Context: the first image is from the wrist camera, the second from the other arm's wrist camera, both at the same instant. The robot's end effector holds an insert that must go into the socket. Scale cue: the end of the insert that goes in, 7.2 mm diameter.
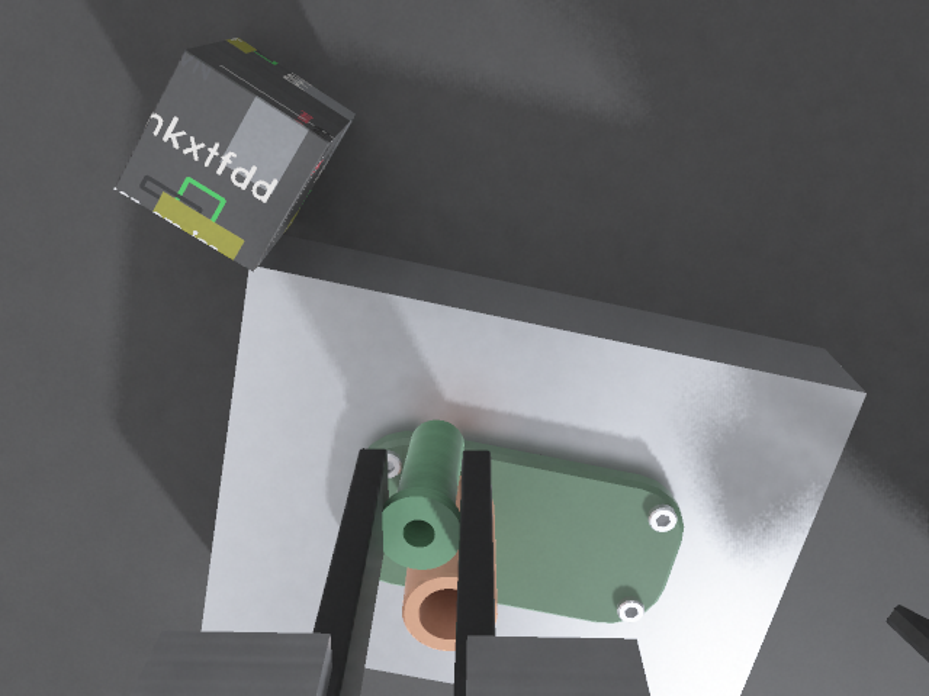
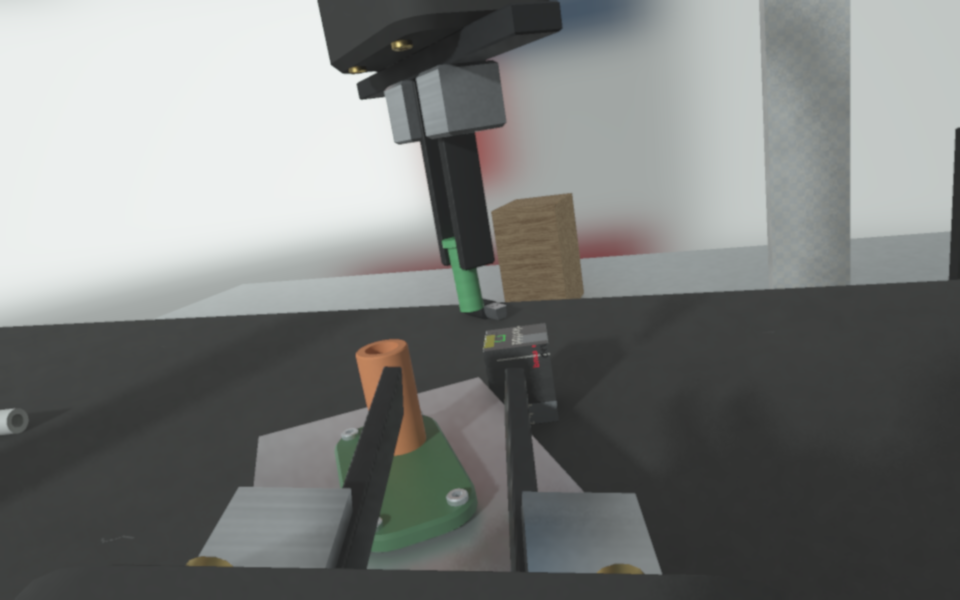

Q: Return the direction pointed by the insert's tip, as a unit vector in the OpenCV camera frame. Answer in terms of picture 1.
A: [0.07, -0.37, 0.92]

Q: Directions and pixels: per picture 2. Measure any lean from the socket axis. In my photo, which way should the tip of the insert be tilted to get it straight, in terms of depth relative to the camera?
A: Away from the camera

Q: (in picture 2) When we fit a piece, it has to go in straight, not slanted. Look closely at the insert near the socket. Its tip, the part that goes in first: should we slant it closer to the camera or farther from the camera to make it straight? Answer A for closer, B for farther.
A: B

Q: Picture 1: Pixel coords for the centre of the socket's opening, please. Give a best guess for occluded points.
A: (449,614)

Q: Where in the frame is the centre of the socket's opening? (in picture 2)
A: (381,348)

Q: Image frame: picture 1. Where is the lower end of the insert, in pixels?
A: (437,443)

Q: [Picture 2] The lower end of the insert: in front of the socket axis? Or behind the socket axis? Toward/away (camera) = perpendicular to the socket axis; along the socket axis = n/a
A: behind

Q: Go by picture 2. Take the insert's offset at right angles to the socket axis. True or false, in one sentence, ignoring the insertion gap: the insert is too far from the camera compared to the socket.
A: True, it is too far from the camera.

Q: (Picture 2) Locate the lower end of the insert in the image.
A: (472,308)

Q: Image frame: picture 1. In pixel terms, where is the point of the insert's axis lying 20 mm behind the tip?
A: (420,525)

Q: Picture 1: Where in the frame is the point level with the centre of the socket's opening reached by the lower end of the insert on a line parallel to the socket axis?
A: (438,434)

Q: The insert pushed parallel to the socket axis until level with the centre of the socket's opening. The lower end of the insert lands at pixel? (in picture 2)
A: (473,317)

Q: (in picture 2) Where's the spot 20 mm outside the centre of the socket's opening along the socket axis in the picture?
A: (366,278)
